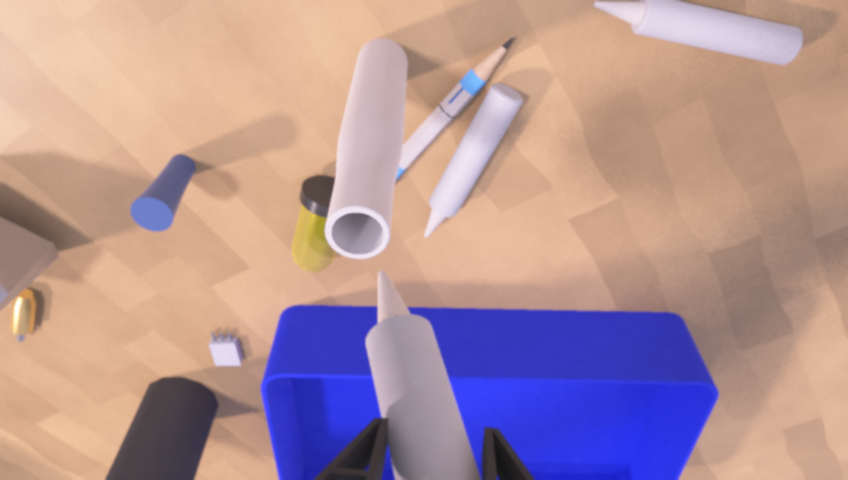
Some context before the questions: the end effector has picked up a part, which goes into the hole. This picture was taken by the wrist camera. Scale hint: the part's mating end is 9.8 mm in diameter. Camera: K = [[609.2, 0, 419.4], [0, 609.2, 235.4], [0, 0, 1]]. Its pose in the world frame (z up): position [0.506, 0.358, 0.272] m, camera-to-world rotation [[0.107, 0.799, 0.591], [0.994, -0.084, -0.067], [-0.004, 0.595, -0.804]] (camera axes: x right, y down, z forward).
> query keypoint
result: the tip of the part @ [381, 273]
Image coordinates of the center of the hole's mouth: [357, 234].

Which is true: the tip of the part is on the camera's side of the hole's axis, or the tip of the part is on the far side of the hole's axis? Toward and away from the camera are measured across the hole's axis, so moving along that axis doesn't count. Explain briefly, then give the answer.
Tip at [381, 273], hole at [357, 234]
Gap along the axis ≈ 17.7 mm
Pushed straight in, it lands at [385, 232]
Its miss has a component of 4.2 px towards the camera
Scale that way ≈ 2.83 px/mm
Offset = 4.2 / 2.83 = 1.5 mm
=> Camera's side

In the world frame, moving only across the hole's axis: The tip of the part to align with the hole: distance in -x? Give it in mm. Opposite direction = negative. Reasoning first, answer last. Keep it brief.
Move right ≈ -7.8 mm, along [0.24, 0.97, 0.00]
Move away from the camera ≈ 1.5 mm, along [0.97, -0.24, 0.00]
x: -7.8 × 0.24 + 1.5 × 0.97 = -0.4 mm
=> 0.4

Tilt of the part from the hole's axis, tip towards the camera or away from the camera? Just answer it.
Towards

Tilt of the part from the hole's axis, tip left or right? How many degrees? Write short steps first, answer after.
Tip at [381, 273]
50 mm back along its center line: [429, 448]
If it were straight, that would be at [368, 439]
The difference has a component of 64.0 px right
At about 5.03 px/mm, that's 64.0 / 5.03 = 12.7 mm
Its tail end leans asin(12.7 / 50) = 15° that way, so its tip points left
=> 15 degrees left

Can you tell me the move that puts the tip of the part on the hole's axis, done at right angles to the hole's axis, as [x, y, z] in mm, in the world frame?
[-0.4, -7.9, 0.0]

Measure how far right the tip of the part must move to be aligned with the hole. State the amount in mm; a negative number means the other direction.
-7.8

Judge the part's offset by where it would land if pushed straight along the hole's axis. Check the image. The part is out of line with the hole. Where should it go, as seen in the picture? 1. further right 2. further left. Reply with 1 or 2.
2

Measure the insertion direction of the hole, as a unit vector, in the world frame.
[0.00, 0.00, -1.00]

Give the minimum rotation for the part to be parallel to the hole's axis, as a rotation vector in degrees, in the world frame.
[13, -8, 0]

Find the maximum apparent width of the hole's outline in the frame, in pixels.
53

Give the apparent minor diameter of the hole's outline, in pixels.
42

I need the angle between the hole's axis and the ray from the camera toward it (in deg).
37
